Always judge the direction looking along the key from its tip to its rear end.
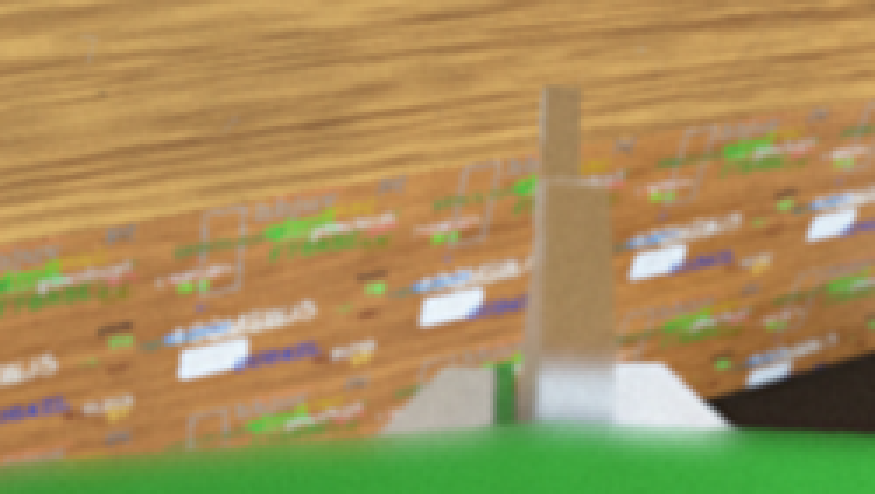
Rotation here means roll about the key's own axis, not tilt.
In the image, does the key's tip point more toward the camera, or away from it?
away
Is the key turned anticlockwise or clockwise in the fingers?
anticlockwise
